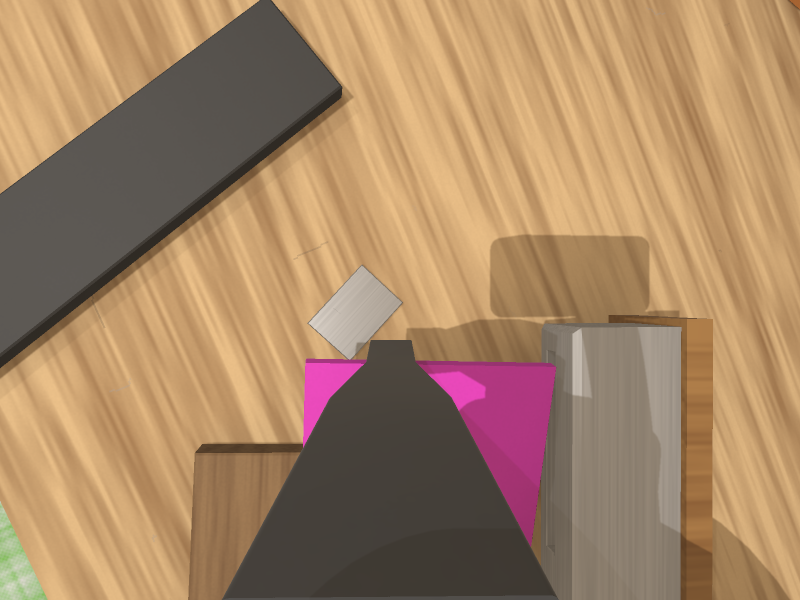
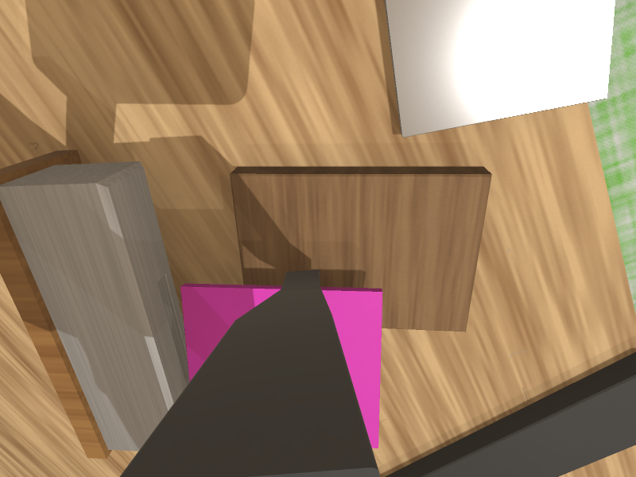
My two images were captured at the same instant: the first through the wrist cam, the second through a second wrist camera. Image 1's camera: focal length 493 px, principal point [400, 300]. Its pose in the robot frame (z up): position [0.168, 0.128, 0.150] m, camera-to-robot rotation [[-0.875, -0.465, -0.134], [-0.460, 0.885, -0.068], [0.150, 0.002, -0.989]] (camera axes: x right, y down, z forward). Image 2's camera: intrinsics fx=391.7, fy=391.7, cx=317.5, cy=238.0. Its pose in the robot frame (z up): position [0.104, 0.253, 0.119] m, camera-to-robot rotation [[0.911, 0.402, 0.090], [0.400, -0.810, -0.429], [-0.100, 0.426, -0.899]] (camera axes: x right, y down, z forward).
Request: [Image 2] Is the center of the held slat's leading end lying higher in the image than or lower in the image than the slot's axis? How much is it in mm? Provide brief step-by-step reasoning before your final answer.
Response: Leading end at [189, 362], slot at [180, 347]
Gap along the axis ≈ 6.6 mm
Pushed straight in, it lands at [171, 362]
Its miss has a component of 14.4 px toward the bottom of the picture
Scale that way ≈ 2.89 px/mm
Offset = 14.4 / 2.89 = 5.0 mm
Final answer: Lower, 5.0 mm

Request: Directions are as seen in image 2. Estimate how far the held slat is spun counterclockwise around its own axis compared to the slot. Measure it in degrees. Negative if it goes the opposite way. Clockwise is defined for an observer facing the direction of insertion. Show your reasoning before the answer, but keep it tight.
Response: Across its leading end, its midline runs from [182, 284] to [196, 432]
Matched to the slot, that would run from [173, 293] to [202, 420]
So it's rolled about 12° clockwise
Final answer: -12

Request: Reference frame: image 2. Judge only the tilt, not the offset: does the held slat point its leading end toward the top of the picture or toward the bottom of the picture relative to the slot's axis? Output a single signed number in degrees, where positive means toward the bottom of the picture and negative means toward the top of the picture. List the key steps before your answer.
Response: Leading end at [189, 362]
50 mm back along its center line: [331, 369]
If it were straight, that would be at [331, 365]
The difference has a component of 3.9 px toward the bottom of the picture
At about 3.11 px/mm, that's 3.9 / 3.11 = 1.3 mm
Its rear end leans asin(1.3 / 50) = 1° that way, so its leading end points toward the top of the picture
Final answer: -1

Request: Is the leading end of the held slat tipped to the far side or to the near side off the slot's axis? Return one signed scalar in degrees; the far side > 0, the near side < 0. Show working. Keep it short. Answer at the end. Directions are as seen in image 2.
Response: If it were straight, the held slat would be seen about 66° from end-on
It's seen about 67° from end-on
Its rear end leans 67 - 66 = 1° to the far side, so its leading end points to the near side
Final answer: -1

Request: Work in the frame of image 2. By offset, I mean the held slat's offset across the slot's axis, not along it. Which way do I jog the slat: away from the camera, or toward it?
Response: away

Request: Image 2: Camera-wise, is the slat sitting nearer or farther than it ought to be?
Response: nearer
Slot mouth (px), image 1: [550, 450]
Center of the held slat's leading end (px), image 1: [540, 460]
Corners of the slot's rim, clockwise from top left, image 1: [546, 350], [554, 352], [554, 554], [546, 545]
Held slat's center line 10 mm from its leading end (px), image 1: [507, 461]
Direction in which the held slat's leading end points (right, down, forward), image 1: [0.99, 0.04, 0.15]
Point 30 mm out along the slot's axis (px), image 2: [259, 349]
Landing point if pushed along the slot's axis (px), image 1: [562, 459]
